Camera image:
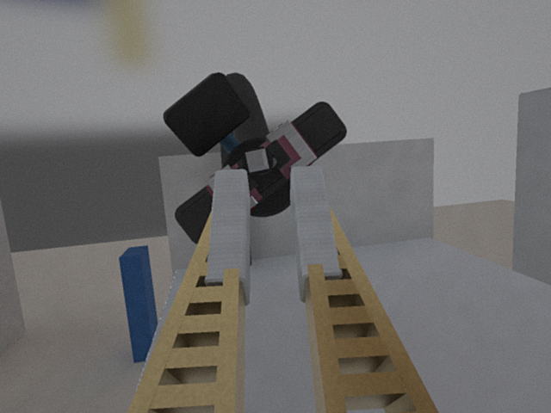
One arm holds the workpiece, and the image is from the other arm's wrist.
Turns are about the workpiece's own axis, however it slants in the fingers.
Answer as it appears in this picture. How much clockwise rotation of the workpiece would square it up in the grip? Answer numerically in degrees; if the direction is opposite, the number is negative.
-25.1
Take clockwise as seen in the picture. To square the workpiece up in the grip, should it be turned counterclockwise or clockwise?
counterclockwise
